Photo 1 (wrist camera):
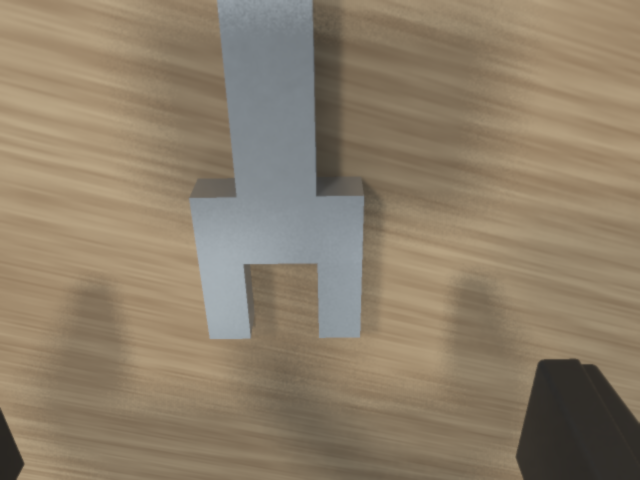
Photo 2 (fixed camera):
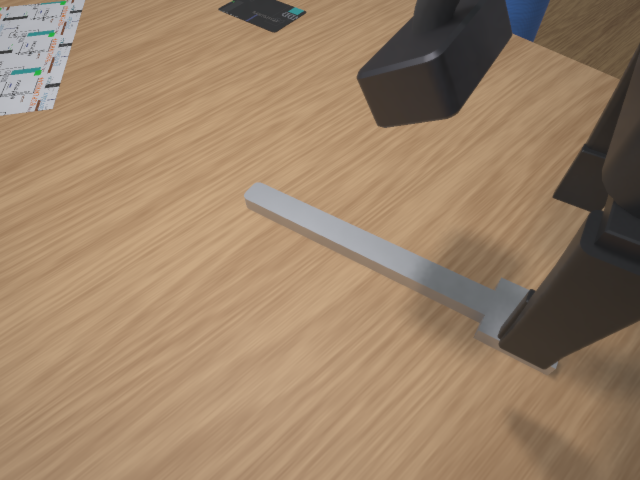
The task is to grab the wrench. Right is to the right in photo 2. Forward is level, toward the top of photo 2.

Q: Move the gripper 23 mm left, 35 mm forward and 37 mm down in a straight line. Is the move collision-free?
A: Yes
